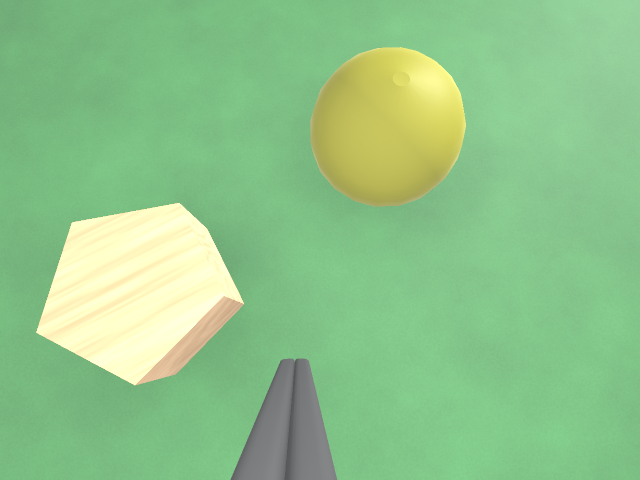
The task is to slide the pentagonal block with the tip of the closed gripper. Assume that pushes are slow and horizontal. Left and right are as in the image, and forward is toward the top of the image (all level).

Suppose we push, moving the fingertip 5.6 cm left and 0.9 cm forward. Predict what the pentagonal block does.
It slides, and turns clockwise by about 25° (seen from above).
